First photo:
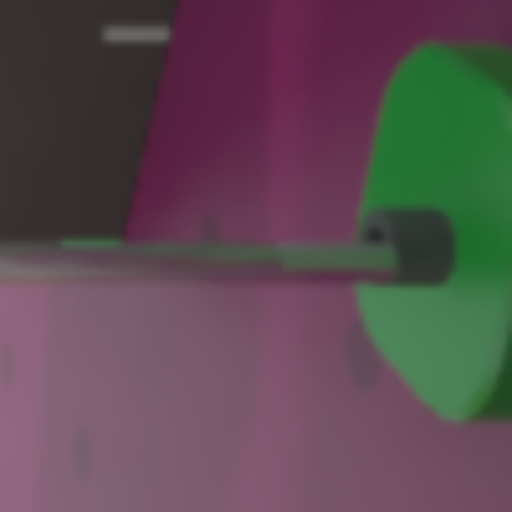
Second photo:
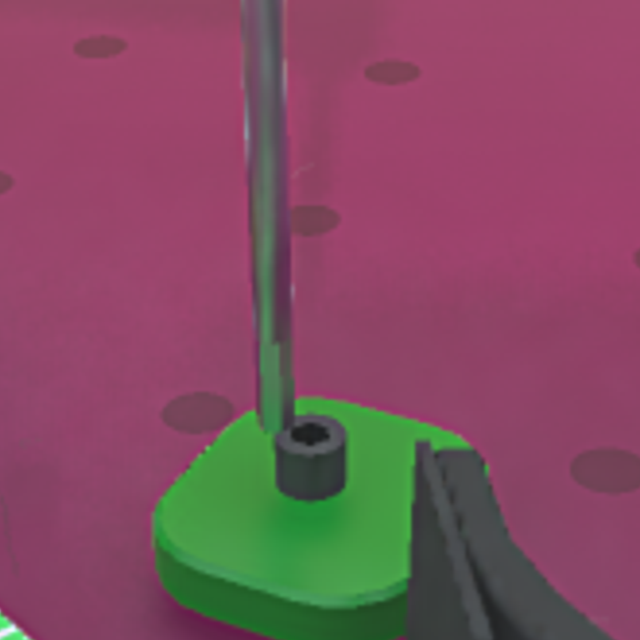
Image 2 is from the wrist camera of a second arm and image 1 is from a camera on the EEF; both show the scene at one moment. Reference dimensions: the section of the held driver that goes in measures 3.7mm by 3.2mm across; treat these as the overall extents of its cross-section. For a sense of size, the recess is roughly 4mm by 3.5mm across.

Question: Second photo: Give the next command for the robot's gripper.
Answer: Twist the held driver 16° clockwise, as seen from its back end. Move the held driver 3.2 mm right and 1.5 mm towards the camera. Then slide it straight in.

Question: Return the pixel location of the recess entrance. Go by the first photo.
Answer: (375, 247)

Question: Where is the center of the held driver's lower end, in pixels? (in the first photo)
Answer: (390, 263)

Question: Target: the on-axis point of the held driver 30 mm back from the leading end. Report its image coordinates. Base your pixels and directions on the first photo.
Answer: (38, 263)

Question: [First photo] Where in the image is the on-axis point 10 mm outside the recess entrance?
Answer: (260, 246)

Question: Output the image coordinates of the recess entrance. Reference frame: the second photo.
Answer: (310, 434)

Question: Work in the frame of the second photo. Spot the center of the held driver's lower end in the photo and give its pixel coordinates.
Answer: (276, 424)

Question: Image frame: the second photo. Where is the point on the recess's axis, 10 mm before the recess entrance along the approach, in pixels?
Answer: (308, 343)

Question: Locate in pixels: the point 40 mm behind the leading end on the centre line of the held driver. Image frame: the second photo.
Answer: (262, 20)

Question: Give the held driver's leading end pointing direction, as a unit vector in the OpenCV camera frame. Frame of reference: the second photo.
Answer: [0.06, 0.79, 0.61]

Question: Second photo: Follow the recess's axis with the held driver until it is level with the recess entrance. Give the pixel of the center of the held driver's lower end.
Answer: (276, 425)

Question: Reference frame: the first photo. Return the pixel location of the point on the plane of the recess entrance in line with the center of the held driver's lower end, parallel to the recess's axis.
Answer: (392, 263)
